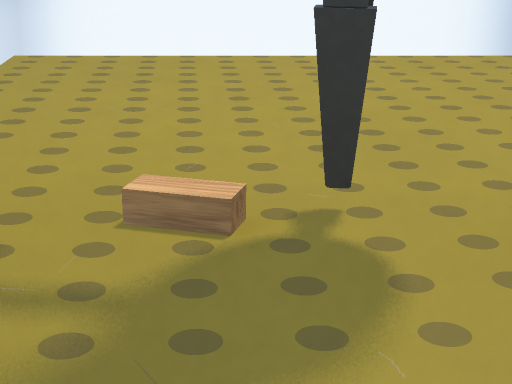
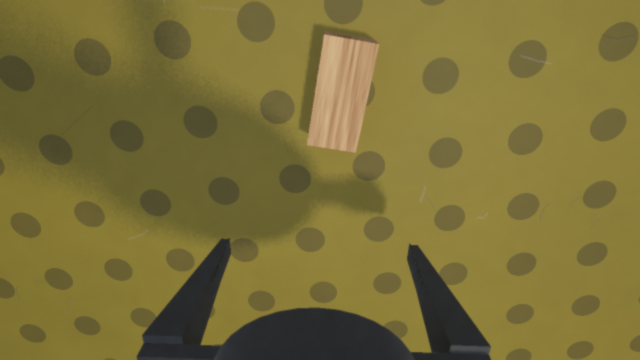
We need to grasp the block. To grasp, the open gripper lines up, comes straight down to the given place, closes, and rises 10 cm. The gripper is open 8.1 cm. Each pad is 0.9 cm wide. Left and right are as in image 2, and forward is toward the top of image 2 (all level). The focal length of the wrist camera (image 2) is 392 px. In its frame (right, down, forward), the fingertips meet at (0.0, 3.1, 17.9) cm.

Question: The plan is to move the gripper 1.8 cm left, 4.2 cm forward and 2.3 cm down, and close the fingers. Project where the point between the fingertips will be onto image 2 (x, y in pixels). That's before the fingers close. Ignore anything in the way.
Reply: (280, 143)

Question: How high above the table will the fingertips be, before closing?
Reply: 1.1 cm

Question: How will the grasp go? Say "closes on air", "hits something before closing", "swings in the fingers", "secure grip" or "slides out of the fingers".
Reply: slides out of the fingers

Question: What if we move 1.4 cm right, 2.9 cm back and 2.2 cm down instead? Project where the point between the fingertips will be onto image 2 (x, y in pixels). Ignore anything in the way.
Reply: (345, 268)

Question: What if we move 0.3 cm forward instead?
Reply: (319, 242)

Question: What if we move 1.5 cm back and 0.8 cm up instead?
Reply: (318, 285)
